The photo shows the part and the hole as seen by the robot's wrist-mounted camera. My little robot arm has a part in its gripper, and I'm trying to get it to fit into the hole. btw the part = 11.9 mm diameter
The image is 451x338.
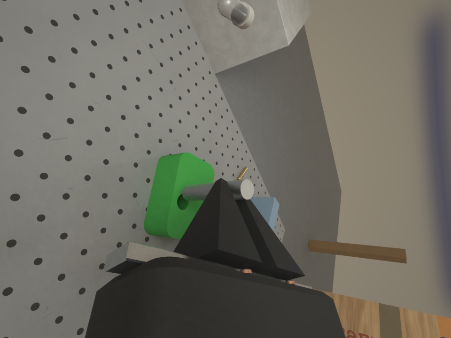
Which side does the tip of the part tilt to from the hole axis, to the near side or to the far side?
Far side
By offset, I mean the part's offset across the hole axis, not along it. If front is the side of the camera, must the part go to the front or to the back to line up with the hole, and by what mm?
To the back, 5.9 mm.
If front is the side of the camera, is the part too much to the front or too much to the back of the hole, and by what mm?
Too much to the front, 5.9 mm.
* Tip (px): [188, 192]
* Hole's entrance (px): [182, 201]
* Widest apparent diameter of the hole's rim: 16 px
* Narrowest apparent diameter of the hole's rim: 11 px
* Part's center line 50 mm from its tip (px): [236, 190]
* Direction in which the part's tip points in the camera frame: [-0.69, 0.11, 0.71]
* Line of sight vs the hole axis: 45 degrees
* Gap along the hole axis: 11.8 mm
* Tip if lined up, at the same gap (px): [193, 202]
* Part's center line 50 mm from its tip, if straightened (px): [245, 192]
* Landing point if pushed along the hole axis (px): [177, 193]
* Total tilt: 11 degrees
